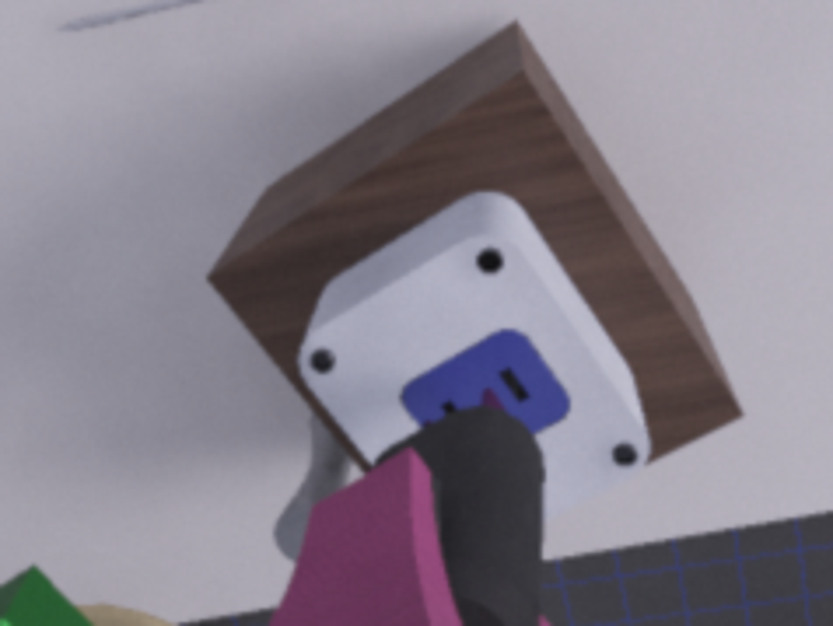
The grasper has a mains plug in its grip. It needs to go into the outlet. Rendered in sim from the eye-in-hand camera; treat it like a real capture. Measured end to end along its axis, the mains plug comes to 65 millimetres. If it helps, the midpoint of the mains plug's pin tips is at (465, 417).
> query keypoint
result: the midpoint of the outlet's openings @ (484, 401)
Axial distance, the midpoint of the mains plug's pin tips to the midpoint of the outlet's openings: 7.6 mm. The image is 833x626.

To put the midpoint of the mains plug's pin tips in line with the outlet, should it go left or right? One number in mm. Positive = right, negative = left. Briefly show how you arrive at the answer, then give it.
Tip at (465, 417), outlet at (484, 401)
Gap along the axis ≈ 7.6 mm
Pushed straight in, it lands at (466, 396)
Its miss has a component of 18.1 px left
Scale that way ≈ 5.46 px/mm
Offset = 18.1 / 5.46 = 3.3 mm
=> 3.3
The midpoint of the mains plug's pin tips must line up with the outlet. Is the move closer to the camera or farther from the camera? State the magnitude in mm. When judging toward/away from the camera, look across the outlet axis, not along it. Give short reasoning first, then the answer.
Tip at (465, 417), outlet at (484, 401)
Gap along the axis ≈ 7.6 mm
Pushed straight in, it lands at (466, 396)
Its miss has a component of 4.1 px closer to the camera
Scale that way ≈ 4.75 px/mm
Offset = 4.1 / 4.75 = 0.9 mm
=> 0.9 mm farther
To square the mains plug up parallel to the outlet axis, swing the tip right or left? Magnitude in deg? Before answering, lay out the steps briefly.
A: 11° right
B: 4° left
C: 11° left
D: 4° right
Tip at (465, 417)
30 mm back along its center line: (448, 507)
If it were straight, that would be at (460, 520)
The difference has a component of 12.8 px left
At about 6.7 px/mm, that's 12.8 / 6.7 = 1.9 mm
Its back end leans asin(1.9 / 30) = 4° that way, so its tip points right
=> B
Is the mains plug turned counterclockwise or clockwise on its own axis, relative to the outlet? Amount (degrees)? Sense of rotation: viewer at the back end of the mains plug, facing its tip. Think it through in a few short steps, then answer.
Across its tip, its midline runs from (432, 435) to (499, 399)
Matched to the outlet, that would run from (432, 435) to (499, 399)
So it's rolled about 0°
=> 0°
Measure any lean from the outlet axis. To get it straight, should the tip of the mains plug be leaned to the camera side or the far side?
Lean it 4° to the camera side.
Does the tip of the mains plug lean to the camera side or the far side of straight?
It leans to the far side, by 4°.
